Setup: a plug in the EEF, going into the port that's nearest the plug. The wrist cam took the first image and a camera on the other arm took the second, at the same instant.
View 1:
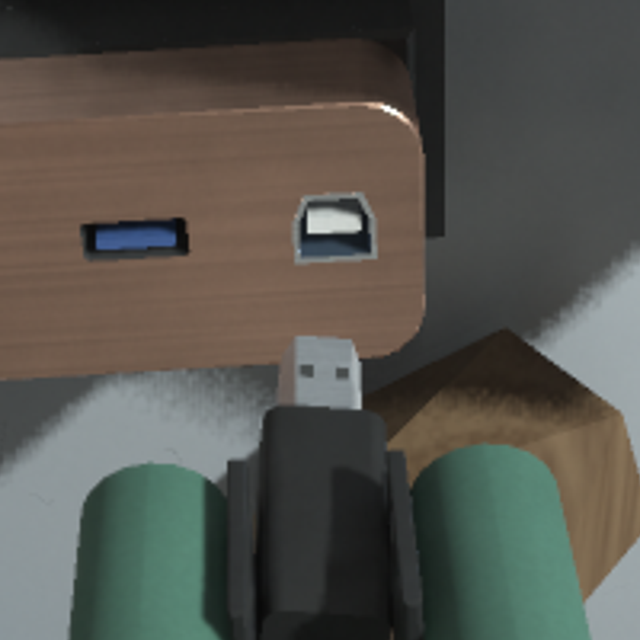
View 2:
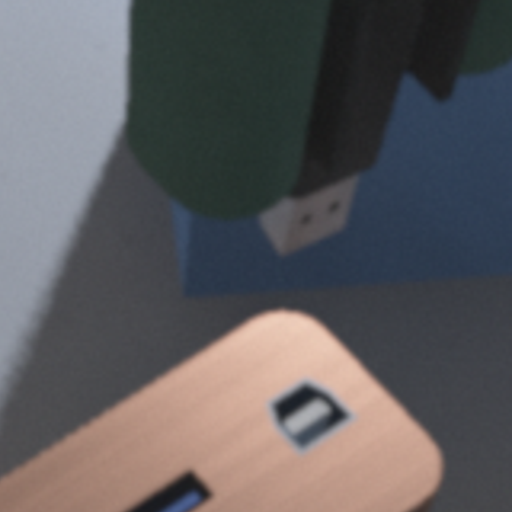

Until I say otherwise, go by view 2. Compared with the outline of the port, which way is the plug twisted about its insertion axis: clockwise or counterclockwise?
It's twisted clockwise.
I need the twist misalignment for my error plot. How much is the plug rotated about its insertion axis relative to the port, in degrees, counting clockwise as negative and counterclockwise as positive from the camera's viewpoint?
-9°
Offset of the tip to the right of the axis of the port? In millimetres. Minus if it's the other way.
-5.9
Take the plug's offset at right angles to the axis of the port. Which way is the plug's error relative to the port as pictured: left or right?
Left
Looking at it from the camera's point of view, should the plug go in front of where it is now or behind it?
front
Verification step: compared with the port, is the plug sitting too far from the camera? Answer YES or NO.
YES
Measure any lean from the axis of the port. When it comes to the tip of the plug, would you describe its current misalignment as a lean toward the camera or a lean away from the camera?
Away
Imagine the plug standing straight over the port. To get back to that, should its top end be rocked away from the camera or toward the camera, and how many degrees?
Away from the camera, 5 degrees.
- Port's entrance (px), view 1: [334, 228]
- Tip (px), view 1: [319, 363]
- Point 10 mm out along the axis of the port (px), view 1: [338, 272]
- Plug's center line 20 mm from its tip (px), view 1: [321, 500]
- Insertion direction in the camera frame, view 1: [-0.02, -0.61, 0.80]
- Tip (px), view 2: [295, 218]
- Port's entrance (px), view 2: [307, 413]
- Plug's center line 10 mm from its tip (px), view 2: [309, 163]
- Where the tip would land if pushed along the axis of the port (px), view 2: [265, 396]
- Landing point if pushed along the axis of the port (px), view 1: [308, 190]
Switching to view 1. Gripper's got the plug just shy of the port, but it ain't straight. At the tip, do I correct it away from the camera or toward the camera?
Away
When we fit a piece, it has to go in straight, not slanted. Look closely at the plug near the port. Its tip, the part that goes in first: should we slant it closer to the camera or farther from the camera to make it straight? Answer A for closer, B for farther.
B
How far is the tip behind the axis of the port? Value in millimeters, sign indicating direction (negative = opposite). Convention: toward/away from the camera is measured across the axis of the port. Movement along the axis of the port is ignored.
-5.4
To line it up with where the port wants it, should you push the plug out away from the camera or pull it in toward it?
Push out
